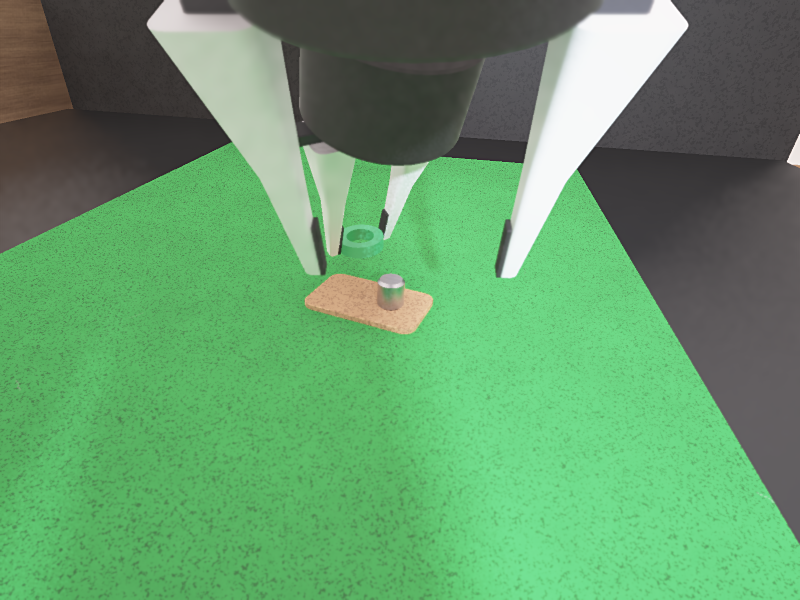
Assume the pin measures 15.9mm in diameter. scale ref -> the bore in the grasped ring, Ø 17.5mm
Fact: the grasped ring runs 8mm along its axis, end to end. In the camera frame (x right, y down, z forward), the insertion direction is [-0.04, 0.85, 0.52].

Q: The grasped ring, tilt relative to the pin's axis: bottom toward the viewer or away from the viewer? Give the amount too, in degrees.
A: Away, 6.2 deg
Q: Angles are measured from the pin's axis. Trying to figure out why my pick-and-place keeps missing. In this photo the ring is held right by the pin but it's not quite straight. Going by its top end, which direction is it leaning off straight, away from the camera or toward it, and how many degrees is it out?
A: Toward the camera, 6.2°
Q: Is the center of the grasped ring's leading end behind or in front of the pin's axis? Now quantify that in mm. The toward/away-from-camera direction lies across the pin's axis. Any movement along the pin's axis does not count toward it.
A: Behind, 39 mm
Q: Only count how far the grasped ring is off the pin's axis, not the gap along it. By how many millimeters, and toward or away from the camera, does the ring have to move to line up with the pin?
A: 39 mm toward the camera.
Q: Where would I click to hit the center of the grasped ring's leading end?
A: (360,246)
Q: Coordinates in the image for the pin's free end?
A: (391,279)
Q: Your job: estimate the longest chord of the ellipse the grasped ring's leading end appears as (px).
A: 45 px
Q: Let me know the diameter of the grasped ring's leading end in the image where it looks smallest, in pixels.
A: 23 px
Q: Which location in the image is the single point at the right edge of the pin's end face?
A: (402,279)
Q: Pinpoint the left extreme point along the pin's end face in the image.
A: (380,278)
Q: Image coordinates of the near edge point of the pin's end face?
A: (391,284)
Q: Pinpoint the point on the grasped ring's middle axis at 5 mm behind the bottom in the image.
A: (360,239)
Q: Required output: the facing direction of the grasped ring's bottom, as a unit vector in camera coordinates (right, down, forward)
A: [0.00, 0.79, 0.61]
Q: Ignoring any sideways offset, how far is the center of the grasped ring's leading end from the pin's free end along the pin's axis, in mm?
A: 2 mm
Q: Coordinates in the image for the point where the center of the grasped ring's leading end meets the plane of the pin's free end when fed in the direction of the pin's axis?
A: (360,249)
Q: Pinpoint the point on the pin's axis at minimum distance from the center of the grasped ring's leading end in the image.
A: (391,276)
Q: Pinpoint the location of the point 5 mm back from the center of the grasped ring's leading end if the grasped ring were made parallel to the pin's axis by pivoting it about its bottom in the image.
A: (360,239)
